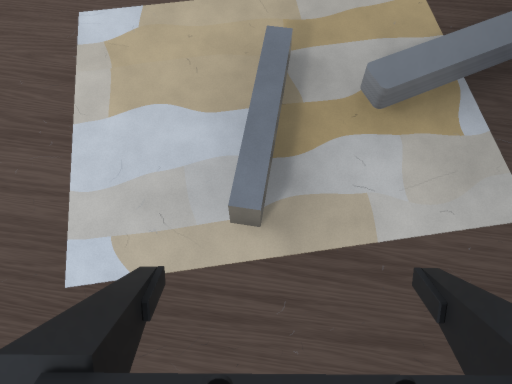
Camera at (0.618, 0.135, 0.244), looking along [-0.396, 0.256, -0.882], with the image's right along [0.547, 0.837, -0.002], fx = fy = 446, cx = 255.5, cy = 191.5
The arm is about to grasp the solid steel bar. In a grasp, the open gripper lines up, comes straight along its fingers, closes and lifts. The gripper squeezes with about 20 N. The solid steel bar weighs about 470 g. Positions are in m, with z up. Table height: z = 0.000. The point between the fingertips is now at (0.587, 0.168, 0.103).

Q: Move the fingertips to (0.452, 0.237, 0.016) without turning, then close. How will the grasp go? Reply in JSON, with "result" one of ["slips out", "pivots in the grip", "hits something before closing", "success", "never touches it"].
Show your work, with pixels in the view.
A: Open fingertips: (188, 92) and (310, 93)
Their height above the table: 0.016 m
Way in: clear.
The fingers overlap it by 0.013 m from their tips.
Width at the pads: 0.019 m
Once gripped, the pads press on it head-on.
Weight: about 470 g
Center of mass: (263, 118)
The pads can hold that.
Answer: {"result": "success"}
